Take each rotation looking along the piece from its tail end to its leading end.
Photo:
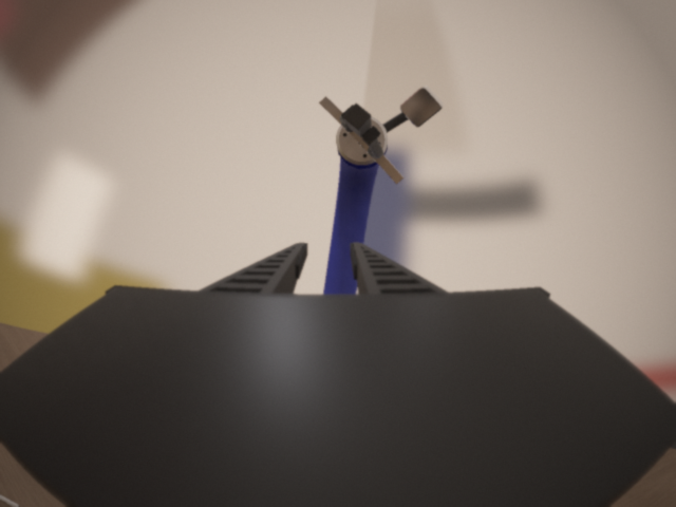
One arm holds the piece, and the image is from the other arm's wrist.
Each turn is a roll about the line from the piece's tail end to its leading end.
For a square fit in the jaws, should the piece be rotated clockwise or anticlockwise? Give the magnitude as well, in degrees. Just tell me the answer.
anticlockwise, 6 degrees
